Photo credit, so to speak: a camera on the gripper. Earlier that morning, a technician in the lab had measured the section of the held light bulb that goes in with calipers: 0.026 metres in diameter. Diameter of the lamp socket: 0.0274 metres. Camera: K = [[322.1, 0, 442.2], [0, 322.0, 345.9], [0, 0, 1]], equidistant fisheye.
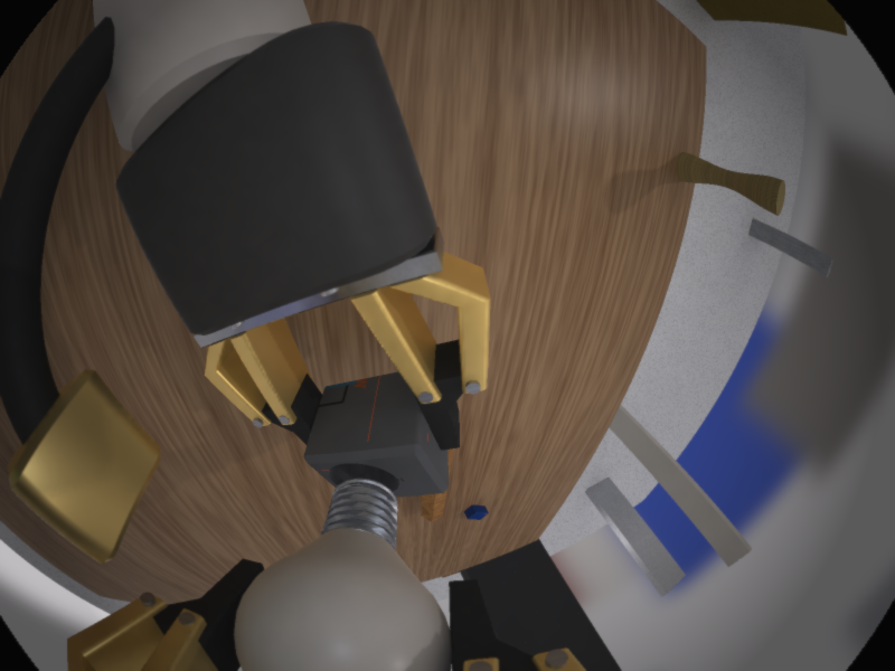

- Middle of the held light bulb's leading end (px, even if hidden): (365, 500)
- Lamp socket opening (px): (363, 480)
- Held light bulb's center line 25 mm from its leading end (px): (356, 551)
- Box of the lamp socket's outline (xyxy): [328, 463, 399, 495]
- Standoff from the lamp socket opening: 6.1 mm
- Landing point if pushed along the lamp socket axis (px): (367, 487)
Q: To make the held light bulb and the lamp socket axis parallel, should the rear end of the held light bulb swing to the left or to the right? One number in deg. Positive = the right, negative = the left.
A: 2.0
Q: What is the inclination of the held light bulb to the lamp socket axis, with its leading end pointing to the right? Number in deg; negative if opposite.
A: 2.0
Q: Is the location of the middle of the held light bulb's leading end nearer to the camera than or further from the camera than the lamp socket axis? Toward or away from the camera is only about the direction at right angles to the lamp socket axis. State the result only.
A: Further
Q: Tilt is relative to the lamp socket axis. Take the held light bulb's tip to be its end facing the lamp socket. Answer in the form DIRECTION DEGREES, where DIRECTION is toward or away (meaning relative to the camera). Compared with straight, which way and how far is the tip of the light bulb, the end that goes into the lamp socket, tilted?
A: away 23.3
